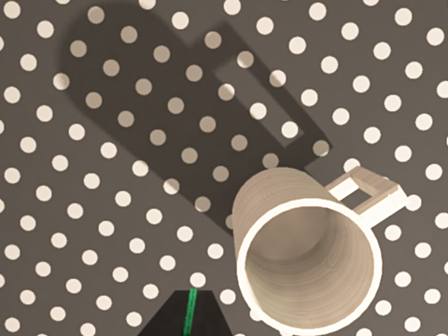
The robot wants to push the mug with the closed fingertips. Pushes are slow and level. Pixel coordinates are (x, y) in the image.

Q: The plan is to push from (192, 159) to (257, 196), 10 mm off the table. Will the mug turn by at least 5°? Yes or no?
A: No
